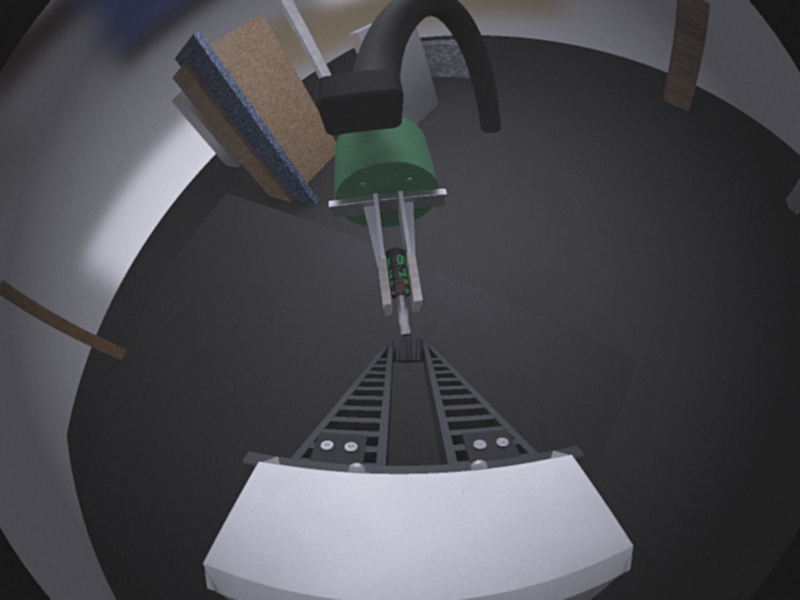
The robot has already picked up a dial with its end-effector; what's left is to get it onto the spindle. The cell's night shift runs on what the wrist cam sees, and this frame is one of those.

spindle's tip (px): (406, 335)
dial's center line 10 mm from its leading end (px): (408, 355)
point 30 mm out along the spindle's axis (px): (412, 382)
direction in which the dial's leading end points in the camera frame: [0.00, -0.95, 0.31]
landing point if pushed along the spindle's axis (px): (407, 336)
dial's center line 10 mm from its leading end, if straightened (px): (410, 355)

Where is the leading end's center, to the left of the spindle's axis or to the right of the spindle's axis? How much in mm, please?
0.6 mm right

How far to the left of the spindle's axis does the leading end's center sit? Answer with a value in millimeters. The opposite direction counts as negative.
-0.6

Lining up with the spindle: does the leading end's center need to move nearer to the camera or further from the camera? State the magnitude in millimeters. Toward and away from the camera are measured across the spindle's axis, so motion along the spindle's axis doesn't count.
Hard to tell from this view: probably between 12.0 mm nearer and 3.0 mm further. A closer look or another angle would help.

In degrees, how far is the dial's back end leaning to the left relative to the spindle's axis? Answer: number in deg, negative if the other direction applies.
7

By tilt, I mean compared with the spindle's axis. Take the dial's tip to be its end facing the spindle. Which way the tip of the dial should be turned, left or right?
It should be turned to the left.
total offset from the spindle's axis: 2.2 mm
